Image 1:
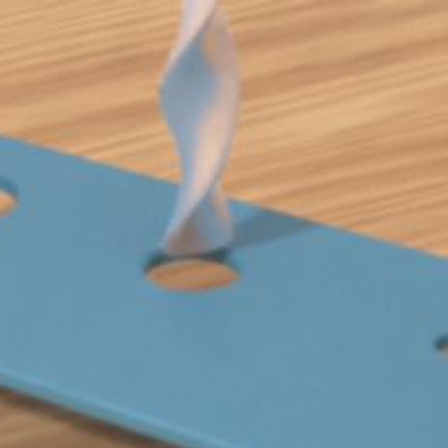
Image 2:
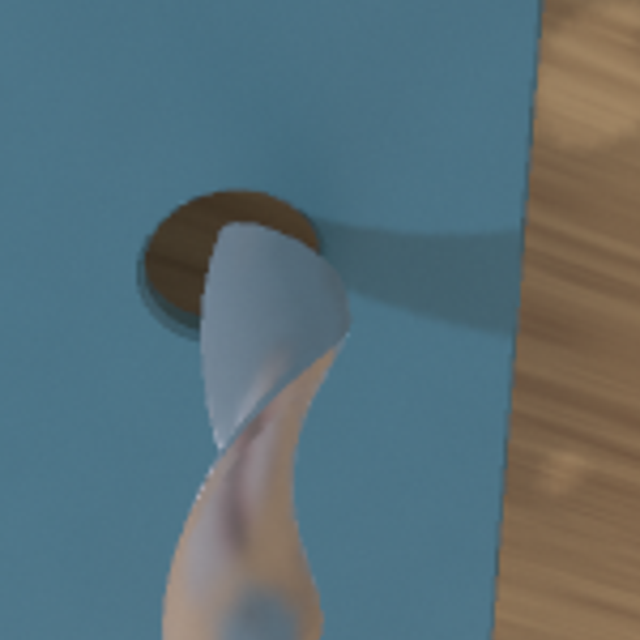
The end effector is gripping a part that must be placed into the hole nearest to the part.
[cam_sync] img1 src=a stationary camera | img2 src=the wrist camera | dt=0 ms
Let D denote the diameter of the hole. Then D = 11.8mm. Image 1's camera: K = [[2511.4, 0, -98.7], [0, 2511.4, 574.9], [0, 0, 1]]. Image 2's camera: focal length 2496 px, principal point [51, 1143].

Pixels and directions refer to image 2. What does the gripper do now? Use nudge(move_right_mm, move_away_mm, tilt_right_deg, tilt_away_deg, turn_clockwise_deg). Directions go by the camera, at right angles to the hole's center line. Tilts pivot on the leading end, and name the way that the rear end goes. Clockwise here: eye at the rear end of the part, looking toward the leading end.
nudge(-3.4, 1.3, 9, -4, 0)
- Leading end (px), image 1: [197, 242]
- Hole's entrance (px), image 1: [192, 266]
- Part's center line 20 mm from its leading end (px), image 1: [199, 107]
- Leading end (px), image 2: [282, 263]
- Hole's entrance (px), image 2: [231, 269]
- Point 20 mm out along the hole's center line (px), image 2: [249, 484]
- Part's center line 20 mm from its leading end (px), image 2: [256, 501]
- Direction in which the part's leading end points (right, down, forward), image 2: [0.12, -0.90, 0.43]
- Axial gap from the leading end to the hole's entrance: 1.6 mm
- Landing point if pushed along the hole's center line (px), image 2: [281, 247]
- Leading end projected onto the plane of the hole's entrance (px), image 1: [196, 253]
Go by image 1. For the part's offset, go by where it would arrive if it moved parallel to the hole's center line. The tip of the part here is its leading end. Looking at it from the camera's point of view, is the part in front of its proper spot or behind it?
behind
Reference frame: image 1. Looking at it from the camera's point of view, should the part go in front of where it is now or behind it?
front
